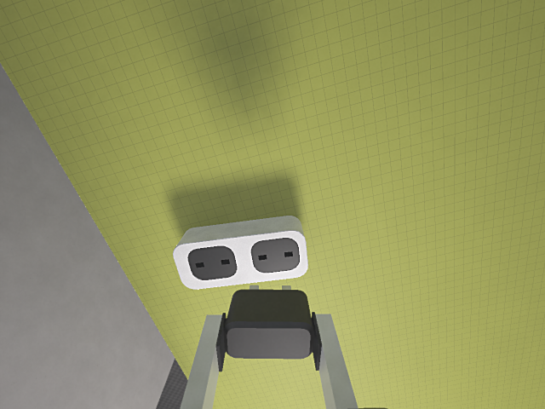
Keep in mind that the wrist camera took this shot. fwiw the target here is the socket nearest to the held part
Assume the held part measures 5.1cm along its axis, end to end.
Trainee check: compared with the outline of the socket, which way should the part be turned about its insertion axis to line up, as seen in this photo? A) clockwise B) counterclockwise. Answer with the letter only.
B

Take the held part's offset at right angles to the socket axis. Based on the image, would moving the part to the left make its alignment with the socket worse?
Yes

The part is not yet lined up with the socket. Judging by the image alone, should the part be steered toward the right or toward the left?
Toward the right

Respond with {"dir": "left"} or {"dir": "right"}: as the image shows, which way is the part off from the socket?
{"dir": "left"}

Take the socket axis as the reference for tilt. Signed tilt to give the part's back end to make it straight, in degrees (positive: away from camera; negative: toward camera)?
+5.3°
